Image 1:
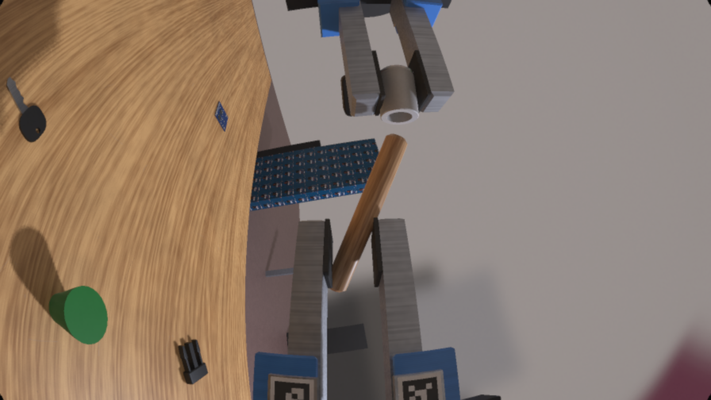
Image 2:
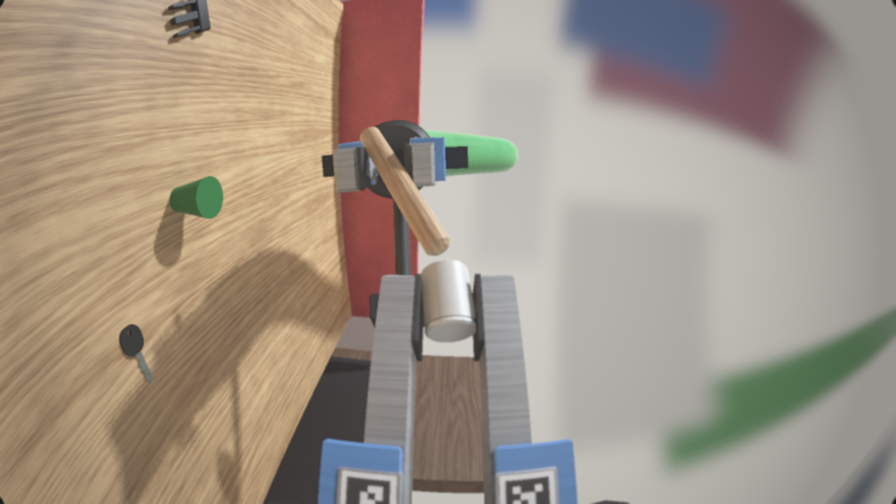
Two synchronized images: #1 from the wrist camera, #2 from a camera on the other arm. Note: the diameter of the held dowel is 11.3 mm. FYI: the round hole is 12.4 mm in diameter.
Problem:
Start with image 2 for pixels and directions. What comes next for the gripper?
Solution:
Swing the held dowel's tail end 23° to the right and 12° away from the viewer, pivoting on its tip. Shift the held dowel 4 mm away from the viewer. Then push it straight in.
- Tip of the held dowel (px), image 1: (398, 137)
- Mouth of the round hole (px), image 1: (399, 117)
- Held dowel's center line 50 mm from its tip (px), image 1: (358, 232)
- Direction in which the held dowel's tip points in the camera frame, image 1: [0.38, -0.92, -0.05]
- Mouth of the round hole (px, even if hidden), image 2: (444, 273)
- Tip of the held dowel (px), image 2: (440, 250)
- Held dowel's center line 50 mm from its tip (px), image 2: (390, 169)
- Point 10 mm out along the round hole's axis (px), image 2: (441, 253)
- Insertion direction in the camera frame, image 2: [0.10, 0.78, -0.62]
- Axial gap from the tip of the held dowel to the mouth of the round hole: 9 mm
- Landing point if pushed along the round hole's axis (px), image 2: (442, 268)
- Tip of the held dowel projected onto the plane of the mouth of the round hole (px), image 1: (396, 120)
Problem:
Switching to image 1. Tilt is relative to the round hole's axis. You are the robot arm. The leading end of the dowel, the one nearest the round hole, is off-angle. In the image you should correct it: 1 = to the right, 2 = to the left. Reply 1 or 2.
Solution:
2
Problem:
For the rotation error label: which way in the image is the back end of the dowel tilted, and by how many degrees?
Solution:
Left, 25°
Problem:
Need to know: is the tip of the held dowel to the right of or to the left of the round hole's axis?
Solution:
Left
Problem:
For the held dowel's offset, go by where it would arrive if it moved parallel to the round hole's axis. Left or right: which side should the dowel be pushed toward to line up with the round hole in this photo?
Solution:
right
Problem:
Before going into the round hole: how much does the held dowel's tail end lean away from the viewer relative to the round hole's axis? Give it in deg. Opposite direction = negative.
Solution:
4
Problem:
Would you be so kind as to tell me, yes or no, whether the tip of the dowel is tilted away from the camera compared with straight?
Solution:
No
